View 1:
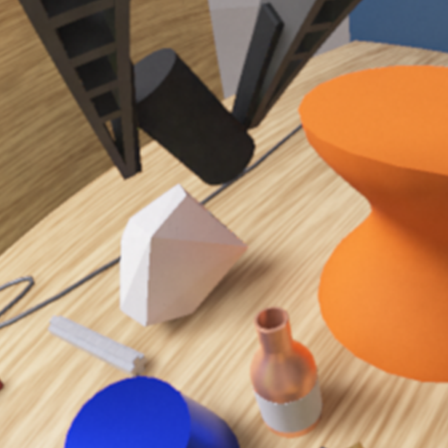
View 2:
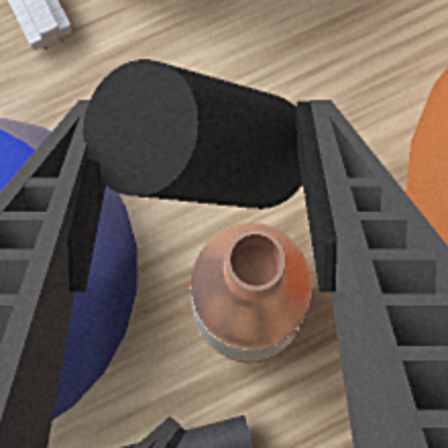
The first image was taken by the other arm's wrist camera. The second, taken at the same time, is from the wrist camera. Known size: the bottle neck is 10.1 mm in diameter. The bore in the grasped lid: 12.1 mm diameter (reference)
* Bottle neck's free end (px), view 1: [271, 318]
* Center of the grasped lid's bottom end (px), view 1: [227, 159]
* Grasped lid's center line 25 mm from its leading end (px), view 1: [157, 91]
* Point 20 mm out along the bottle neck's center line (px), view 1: [259, 264]
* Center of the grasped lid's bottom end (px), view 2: [261, 150]
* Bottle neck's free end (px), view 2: [255, 259]
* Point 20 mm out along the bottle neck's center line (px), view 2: [259, 235]
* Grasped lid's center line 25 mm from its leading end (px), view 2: [161, 131]
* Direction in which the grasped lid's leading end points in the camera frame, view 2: [0.48, 0.25, 0.84]
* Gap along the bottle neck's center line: 48.4 mm
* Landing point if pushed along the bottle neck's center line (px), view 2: [251, 228]
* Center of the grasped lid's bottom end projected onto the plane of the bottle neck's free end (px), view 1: [260, 309]
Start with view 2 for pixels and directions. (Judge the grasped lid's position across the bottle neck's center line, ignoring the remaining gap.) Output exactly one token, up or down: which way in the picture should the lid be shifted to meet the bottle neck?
down
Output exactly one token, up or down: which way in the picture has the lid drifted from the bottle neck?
up
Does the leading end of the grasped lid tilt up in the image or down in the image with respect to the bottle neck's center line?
Up
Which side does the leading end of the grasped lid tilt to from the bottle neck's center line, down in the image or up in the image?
Up
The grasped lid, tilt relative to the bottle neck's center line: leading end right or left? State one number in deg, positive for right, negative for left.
29
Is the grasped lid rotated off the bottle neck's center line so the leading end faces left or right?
Right
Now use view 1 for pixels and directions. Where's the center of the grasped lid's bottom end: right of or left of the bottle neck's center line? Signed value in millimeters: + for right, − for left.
-2.3
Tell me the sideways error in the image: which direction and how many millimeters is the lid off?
Left, 2.3 mm
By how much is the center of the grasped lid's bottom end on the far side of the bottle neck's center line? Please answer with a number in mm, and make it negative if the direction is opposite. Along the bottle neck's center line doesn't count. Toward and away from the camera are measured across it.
4.6
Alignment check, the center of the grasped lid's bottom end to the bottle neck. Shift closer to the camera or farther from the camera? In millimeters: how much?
Closer, 4.6 mm
